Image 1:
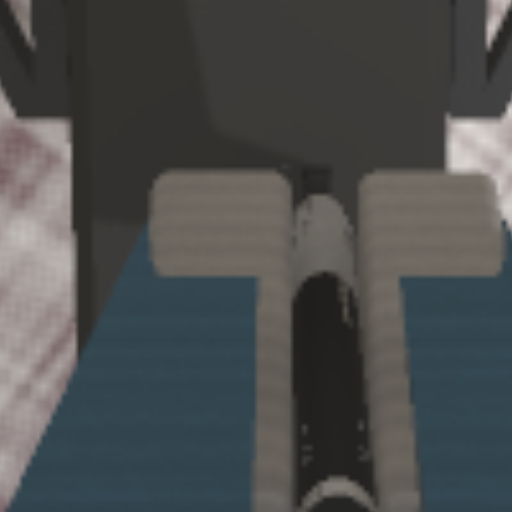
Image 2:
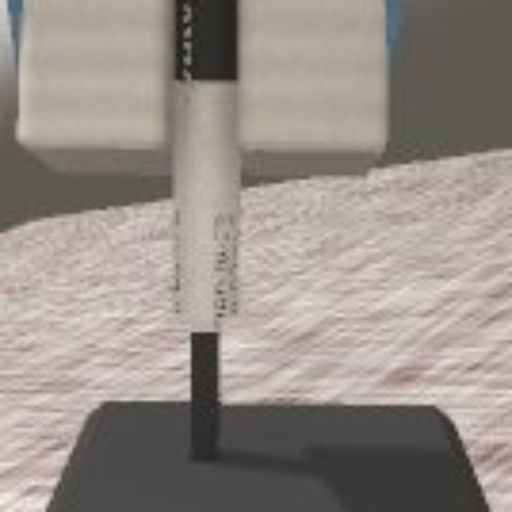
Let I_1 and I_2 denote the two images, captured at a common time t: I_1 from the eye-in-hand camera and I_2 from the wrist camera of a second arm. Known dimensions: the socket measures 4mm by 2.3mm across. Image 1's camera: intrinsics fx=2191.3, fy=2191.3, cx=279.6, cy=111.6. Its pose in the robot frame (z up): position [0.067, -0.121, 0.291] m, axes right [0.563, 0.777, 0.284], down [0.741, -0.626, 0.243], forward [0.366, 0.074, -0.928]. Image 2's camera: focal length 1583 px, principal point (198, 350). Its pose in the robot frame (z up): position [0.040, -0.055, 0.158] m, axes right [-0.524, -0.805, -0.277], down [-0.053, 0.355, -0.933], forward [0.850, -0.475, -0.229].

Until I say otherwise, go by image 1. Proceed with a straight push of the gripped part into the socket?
Yes. It's lined up and straight, so guide it straight in.
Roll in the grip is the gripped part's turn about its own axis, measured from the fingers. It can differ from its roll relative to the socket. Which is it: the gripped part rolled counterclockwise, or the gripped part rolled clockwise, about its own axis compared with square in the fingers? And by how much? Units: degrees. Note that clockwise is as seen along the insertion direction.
Can't tell exactly from this view: probably between 6 degrees clockwise and 24 degrees counterclockwise. A closer look or another angle would help.
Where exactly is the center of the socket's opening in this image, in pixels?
(316, 188)
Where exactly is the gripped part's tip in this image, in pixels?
(316, 190)
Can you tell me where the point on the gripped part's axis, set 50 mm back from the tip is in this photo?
(332, 451)
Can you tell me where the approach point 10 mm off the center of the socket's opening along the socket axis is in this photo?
(318, 228)
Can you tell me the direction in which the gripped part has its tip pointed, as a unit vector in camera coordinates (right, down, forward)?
[0.00, -0.29, 0.96]
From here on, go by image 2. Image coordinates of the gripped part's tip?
(205, 453)
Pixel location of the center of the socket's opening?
(205, 455)
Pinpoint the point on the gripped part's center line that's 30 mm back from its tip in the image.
(207, 49)
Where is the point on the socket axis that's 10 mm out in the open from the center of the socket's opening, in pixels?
(206, 326)
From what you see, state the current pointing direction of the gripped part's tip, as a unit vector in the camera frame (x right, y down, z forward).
[-0.01, 0.98, 0.22]
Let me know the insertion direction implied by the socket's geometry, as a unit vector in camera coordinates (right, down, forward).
[0.00, 0.98, 0.22]
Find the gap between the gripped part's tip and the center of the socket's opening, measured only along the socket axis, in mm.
0.2 mm
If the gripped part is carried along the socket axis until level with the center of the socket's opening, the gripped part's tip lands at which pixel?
(205, 455)
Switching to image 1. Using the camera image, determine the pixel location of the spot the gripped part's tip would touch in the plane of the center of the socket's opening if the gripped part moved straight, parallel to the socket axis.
(316, 189)
